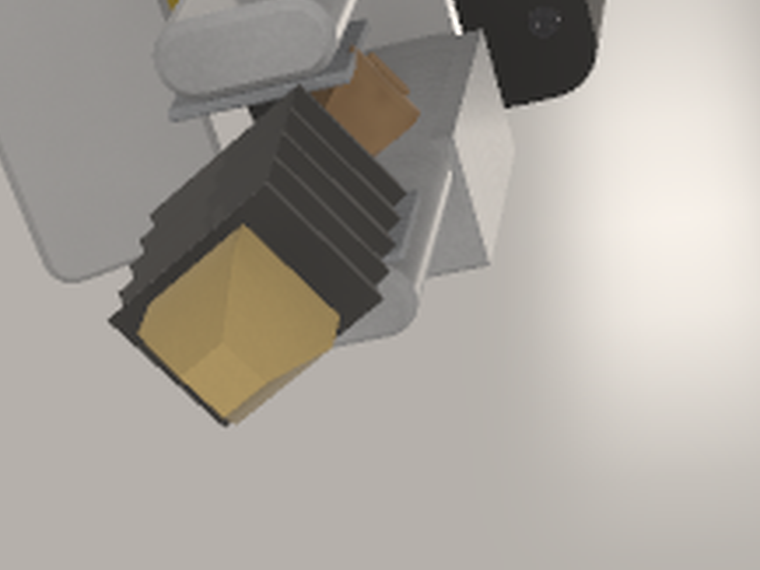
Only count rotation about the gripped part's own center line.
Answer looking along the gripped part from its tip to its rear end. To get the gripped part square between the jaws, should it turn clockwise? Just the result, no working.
Yes
